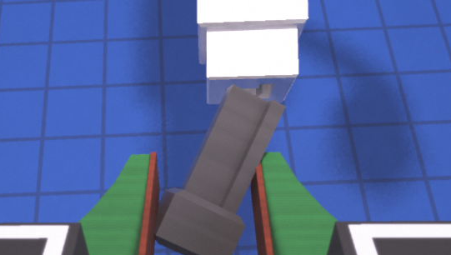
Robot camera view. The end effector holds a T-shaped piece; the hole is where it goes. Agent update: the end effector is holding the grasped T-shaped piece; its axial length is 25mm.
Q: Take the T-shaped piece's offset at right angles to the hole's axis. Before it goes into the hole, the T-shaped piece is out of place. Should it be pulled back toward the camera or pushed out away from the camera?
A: Pushed out
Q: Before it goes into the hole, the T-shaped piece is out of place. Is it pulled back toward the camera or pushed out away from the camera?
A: Pulled back
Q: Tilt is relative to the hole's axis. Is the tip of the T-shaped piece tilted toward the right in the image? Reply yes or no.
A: yes
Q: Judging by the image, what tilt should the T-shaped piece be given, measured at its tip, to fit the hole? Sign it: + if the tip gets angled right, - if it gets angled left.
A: -25.5°
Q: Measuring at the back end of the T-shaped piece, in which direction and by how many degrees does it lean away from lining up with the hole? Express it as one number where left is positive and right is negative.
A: +25.5°
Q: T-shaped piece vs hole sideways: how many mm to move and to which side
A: 0.8 mm, left
